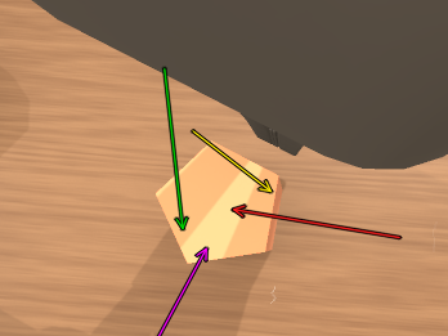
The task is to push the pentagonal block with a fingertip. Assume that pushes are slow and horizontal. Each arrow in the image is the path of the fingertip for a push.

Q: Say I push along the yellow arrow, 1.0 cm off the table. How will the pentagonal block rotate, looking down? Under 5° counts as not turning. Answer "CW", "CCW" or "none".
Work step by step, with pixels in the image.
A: The push goes from [193, 131] to [270, 191].
In the image, it goes mostly right.
The center of mass is at [229, 209]. Projected to the push's height, it's at [233, 211].
The push's line passes above the center of mass.
Pushing right, above the center of mass, turns it clockwise.
Answer: CW
